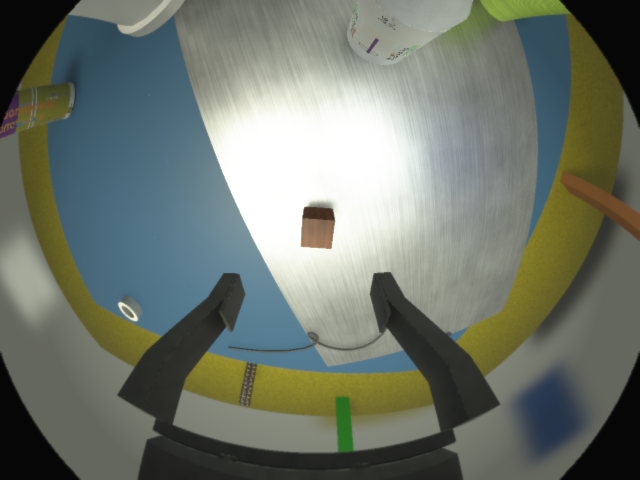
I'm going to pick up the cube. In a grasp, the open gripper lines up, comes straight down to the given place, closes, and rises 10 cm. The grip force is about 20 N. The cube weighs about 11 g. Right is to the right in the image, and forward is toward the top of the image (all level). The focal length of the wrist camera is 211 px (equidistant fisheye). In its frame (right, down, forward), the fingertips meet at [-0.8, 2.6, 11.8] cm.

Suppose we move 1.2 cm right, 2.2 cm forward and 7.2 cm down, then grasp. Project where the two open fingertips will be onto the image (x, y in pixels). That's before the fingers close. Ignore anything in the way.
[277, 205] and [369, 204]

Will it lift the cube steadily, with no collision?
No.

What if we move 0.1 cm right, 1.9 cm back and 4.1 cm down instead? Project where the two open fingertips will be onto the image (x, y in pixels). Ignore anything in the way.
[263, 268] and [358, 268]

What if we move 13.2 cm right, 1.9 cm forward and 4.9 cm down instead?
[427, 221] and [490, 223]

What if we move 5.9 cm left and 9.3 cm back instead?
[210, 351] and [287, 360]

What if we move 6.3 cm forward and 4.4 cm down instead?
[248, 162] and [366, 159]
